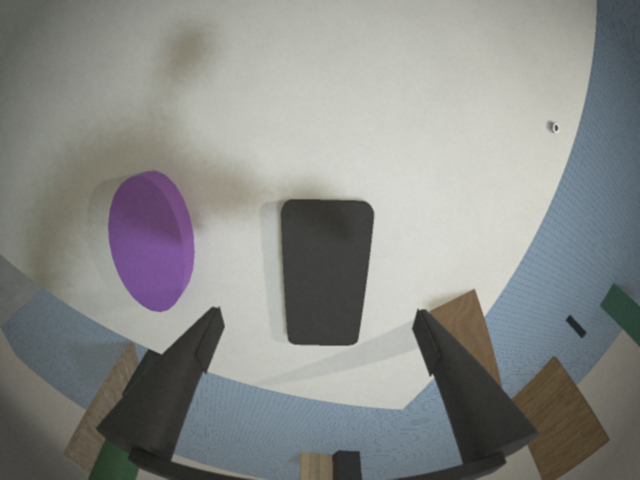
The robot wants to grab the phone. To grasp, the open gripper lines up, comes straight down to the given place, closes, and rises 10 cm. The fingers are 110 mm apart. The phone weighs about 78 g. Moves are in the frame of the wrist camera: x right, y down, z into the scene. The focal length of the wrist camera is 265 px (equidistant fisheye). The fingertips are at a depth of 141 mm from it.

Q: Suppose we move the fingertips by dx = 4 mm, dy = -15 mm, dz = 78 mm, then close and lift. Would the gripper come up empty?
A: Yes

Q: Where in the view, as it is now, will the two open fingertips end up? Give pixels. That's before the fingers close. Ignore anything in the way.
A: (259, 274) and (388, 276)
